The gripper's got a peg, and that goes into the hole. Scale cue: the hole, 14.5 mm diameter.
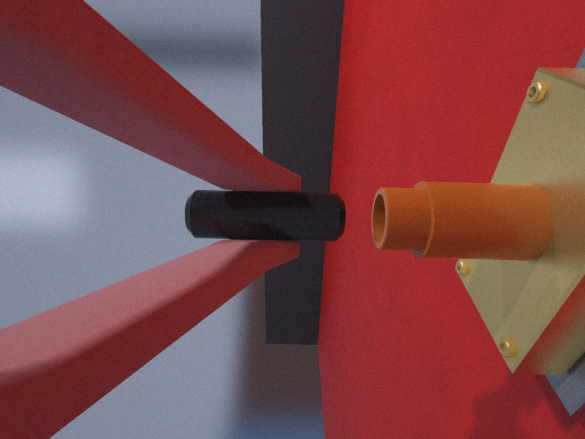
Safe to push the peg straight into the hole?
Yes. It's lined up and straight, so push it straight in.
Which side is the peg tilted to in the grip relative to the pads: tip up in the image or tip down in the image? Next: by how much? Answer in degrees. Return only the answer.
0°
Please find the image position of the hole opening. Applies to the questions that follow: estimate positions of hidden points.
(378, 218)
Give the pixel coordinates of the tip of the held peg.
(342, 217)
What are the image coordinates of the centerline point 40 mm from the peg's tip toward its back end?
(206, 214)
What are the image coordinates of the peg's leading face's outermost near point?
(345, 217)
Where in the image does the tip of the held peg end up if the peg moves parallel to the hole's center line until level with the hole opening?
(378, 218)
